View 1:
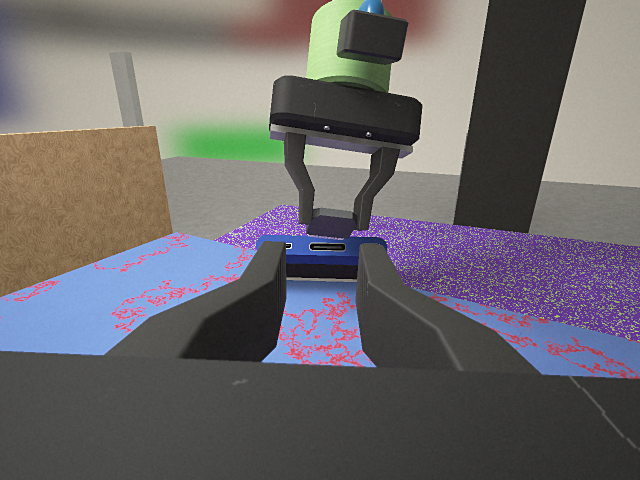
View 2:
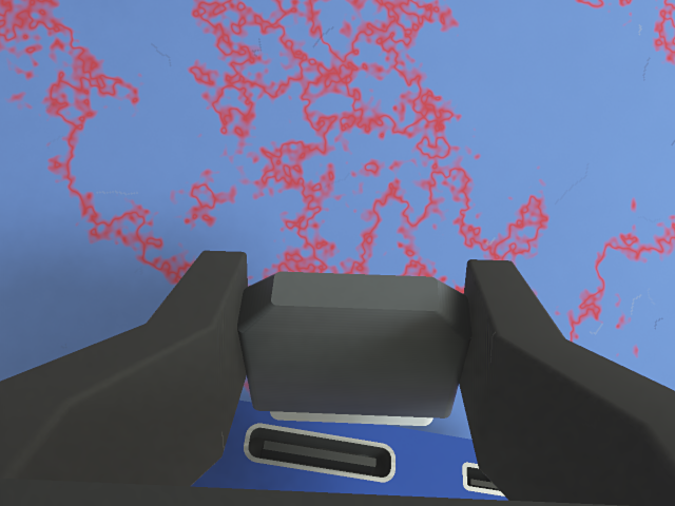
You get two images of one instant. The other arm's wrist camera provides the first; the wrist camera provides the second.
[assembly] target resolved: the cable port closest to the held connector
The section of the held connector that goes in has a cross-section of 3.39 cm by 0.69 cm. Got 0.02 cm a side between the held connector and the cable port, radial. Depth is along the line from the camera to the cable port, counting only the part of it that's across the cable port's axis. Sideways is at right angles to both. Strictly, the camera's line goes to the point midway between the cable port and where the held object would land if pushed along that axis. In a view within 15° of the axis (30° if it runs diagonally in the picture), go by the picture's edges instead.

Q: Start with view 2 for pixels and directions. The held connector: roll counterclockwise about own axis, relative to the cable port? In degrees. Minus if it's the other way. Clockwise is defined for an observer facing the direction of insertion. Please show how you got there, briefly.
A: Across its leading end, its midline runs from (270, 405) to (432, 411)
Matched to the cable port, that would run from (270, 403) to (432, 413)
So it's rolled about 2° counterclockwise
Final answer: 2

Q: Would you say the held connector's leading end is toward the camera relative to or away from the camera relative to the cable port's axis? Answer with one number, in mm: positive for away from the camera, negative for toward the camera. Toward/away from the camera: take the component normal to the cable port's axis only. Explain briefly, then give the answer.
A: View 2: leading end at (351, 408), cable port at (321, 452)
View 1: leading end at (325, 235), cable port at (327, 246)
Let g be the gap along the axis, d the offset away from view 2's camera, and s the offset to the right in view 2
s ≈ 0.9 mm
In view 2 it looks 10.8 mm out along the axis: 0.39 g + 0.92 d - 0.01 s = 10.8
In view 1 it looks 10.7 mm out along the axis: 0.5 g - 0.78 d + 0.37 s = 10.7
Solving: g = 23.5 mm, d = 1.8 mm
Final answer: 1.8

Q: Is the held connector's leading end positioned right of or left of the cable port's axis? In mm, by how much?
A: Right, 0.9 mm

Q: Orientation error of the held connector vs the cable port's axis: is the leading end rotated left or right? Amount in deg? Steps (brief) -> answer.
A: Leading end at (351, 408)
30 mm back along its center line: (354, 324)
If it were straight, that would be at (391, 339)
The difference has a component of 39.9 px left
At about 5.77 px/mm, that's 39.9 / 5.77 = 6.9 mm
Its back end leans asin(6.9 / 30) = 13° that way, so its leading end points right
Final answer: Right, 13 degrees

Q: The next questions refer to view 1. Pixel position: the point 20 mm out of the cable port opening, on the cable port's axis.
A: (327, 236)

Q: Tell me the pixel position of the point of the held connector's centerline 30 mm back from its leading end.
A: (333, 219)

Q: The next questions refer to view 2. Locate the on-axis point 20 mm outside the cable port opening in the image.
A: (339, 419)

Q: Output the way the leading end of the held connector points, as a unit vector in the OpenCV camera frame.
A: [0.00, 0.66, 0.75]

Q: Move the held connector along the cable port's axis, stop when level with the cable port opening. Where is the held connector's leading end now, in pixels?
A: (328, 448)

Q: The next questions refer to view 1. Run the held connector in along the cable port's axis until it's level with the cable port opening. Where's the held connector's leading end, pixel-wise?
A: (325, 248)

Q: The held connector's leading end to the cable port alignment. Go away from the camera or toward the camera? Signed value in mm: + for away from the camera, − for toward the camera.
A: 1.3
